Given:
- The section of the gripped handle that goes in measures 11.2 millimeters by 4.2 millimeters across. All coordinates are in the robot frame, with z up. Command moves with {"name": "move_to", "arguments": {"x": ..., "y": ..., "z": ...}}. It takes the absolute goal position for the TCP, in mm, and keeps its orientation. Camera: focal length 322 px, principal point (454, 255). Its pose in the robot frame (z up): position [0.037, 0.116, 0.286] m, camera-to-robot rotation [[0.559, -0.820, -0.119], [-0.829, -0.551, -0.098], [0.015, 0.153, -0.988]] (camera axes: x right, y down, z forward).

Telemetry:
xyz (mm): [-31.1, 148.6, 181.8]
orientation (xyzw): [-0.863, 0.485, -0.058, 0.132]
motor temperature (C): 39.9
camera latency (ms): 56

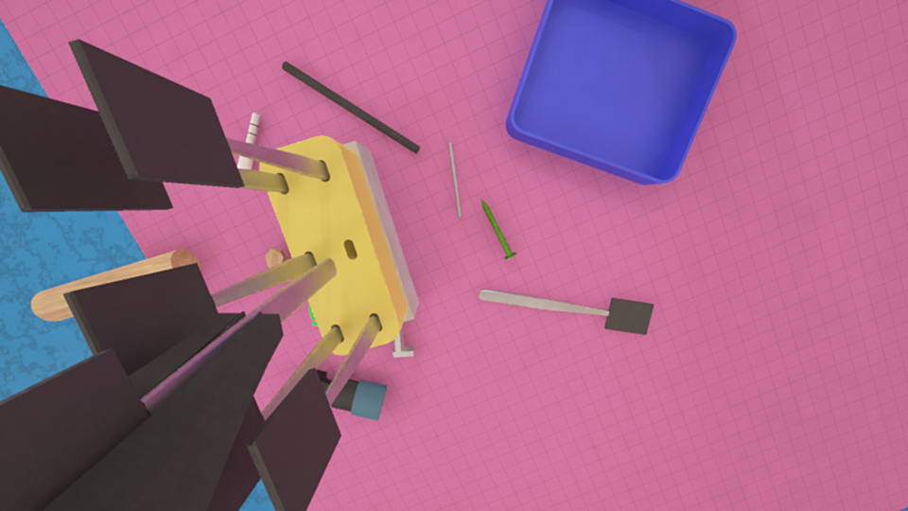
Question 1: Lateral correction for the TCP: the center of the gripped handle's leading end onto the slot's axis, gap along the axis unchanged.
{"name": "move_to", "arguments": {"x": -22.9, "y": 148.4, "z": 181.8}}
